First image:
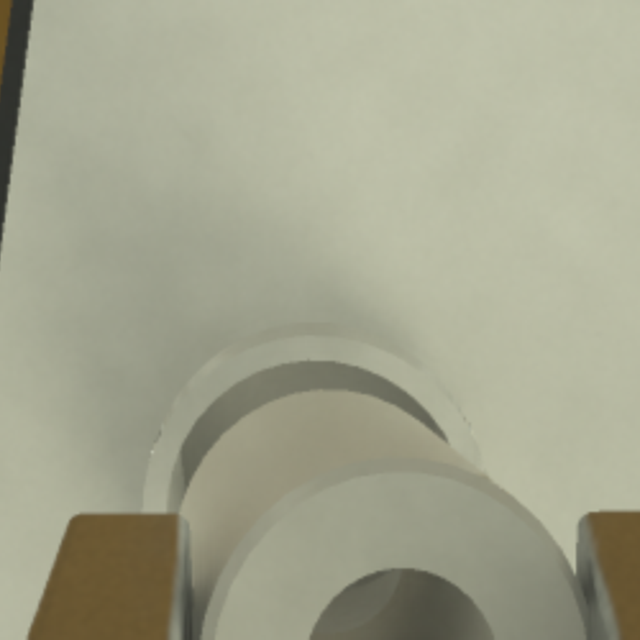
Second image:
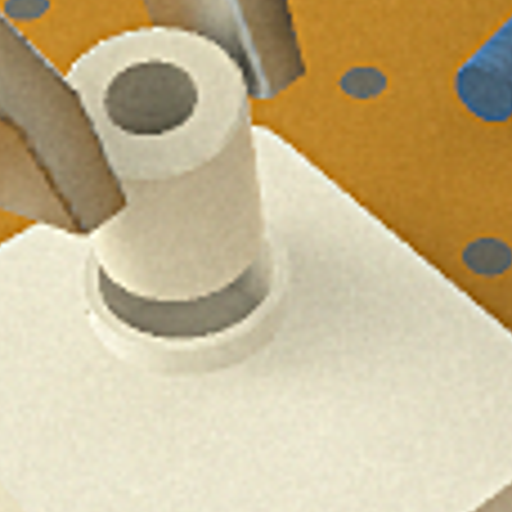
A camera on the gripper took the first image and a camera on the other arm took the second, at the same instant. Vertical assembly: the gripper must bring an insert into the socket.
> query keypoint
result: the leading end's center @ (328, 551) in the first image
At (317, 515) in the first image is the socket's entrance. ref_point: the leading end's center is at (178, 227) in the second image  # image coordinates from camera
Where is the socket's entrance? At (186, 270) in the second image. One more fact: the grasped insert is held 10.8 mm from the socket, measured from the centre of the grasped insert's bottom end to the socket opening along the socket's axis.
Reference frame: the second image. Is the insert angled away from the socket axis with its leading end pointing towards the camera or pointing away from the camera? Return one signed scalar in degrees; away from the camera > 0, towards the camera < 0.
9

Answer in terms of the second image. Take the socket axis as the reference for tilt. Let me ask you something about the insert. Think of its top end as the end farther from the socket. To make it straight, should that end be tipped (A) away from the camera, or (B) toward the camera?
A

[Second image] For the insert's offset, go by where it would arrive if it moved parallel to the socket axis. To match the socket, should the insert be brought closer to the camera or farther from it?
Farther

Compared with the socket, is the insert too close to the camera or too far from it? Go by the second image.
Too close

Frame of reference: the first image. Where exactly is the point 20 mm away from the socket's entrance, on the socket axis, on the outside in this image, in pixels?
(320, 599)

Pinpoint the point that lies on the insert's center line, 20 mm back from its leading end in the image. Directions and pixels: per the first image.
(370, 622)

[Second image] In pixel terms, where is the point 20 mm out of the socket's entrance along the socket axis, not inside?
(174, 179)

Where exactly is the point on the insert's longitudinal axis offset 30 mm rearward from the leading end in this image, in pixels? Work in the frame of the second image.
(152, 104)

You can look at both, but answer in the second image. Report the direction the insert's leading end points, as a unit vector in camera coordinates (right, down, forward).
[0.01, 0.53, 0.84]

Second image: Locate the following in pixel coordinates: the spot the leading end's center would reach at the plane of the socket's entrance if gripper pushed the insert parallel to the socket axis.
(185, 275)

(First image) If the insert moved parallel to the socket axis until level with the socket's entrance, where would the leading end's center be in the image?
(326, 510)

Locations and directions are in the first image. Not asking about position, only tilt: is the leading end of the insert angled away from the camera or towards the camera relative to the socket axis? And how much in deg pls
Away, 5 degrees

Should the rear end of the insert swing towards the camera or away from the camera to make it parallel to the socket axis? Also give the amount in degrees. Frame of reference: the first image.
Away, 5 degrees
